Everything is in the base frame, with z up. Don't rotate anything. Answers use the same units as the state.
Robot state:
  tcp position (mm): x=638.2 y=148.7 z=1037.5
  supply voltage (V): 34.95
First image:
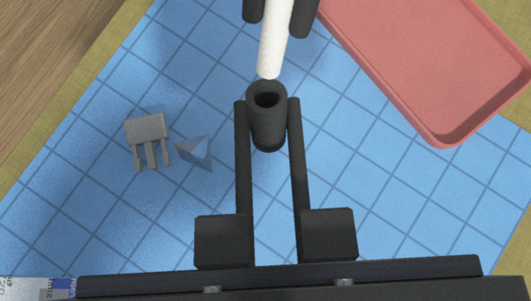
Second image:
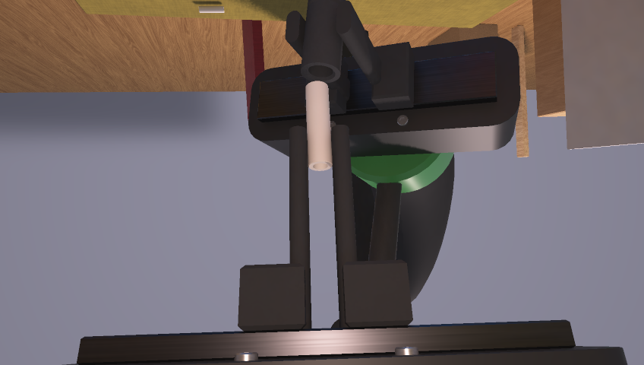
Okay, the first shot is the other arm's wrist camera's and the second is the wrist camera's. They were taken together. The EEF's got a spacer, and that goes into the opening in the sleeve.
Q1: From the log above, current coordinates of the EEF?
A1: x=638.2 y=148.7 z=1037.5
